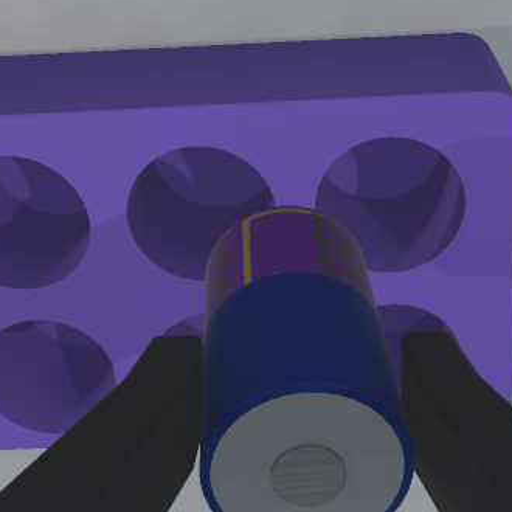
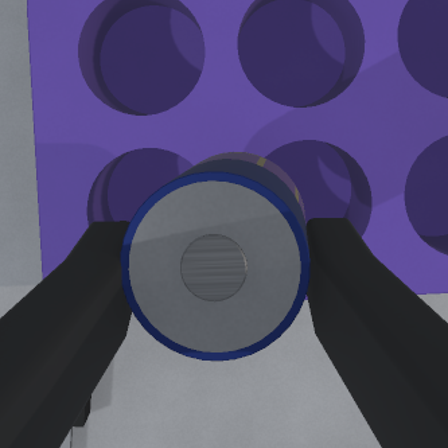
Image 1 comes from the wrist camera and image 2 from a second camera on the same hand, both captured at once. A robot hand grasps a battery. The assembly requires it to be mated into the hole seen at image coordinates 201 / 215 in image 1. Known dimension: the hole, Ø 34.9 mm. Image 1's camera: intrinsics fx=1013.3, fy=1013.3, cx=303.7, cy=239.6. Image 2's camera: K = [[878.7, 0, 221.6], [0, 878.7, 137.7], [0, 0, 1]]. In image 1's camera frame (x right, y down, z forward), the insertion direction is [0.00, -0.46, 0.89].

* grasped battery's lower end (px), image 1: (286, 277)
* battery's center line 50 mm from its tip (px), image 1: (302, 428)
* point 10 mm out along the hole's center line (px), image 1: (197, 235)
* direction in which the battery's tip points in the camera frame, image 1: [-0.07, -0.46, 0.89]
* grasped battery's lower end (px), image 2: (236, 219)
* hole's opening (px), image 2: (308, 203)
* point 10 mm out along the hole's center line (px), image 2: (312, 207)
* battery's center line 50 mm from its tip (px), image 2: (219, 255)
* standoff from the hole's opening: 30 mm
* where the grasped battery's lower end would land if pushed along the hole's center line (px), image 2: (235, 205)
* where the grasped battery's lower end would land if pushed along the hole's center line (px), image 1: (288, 212)
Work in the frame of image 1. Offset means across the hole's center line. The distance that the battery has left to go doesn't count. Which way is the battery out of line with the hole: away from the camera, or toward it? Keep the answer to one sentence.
It is out of line toward the camera.
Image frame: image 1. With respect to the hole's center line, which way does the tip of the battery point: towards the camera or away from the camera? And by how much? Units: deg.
away, 0.8 deg
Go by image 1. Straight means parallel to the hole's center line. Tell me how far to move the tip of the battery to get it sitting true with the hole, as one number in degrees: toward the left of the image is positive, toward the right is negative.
-4.0°
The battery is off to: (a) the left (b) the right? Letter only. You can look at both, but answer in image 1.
b
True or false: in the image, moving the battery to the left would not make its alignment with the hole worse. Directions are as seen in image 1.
True
